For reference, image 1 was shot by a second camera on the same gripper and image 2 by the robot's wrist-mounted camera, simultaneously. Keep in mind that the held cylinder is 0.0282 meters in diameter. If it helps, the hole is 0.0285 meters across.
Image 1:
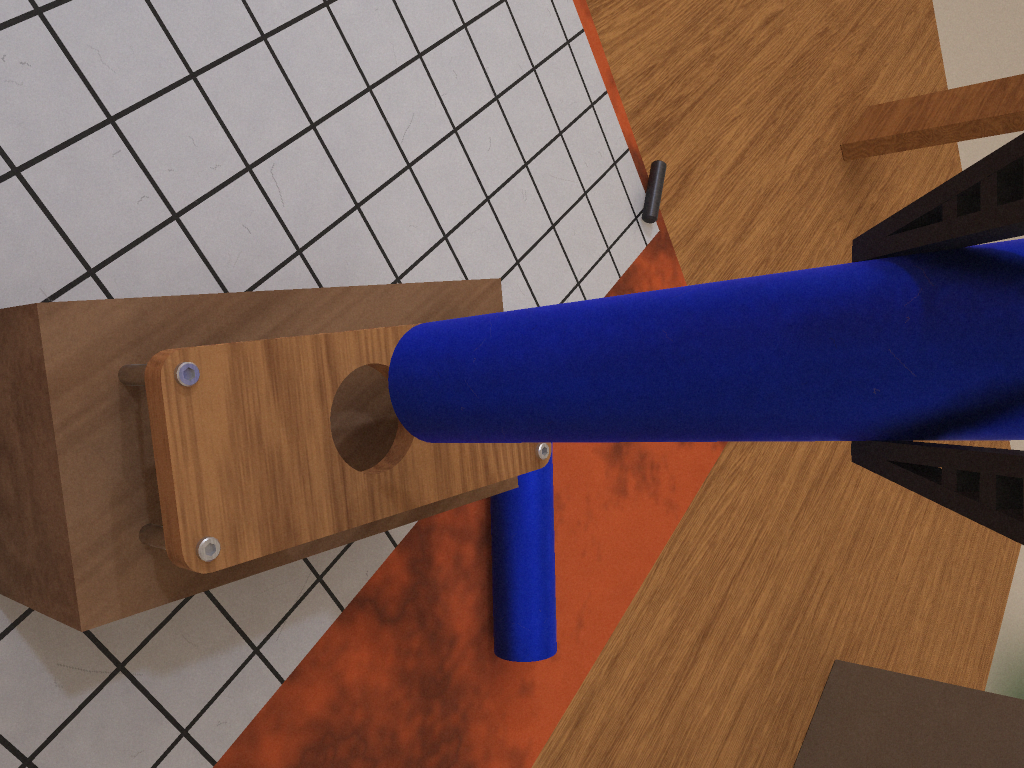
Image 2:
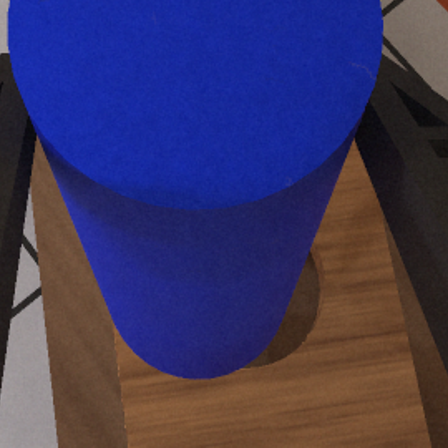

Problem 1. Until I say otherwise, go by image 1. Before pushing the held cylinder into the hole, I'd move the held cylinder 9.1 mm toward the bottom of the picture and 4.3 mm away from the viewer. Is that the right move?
Not yet. Tilt the held cylinder's tail end 3 degrees toward the bottom of the picture, pivoting on its leading end. Then make that move, and guide it straight in.
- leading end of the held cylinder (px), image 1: (434, 382)
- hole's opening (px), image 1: (375, 418)
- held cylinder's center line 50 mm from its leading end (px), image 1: (611, 369)
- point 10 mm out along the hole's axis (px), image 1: (401, 419)
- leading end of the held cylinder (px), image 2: (196, 281)
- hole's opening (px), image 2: (242, 279)
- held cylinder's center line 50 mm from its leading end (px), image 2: (195, 217)
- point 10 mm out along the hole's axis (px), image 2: (246, 270)
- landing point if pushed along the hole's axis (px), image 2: (189, 304)
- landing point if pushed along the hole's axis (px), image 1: (363, 382)
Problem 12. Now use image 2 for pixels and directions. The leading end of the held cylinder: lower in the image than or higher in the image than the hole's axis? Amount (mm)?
lower, 4.1 mm
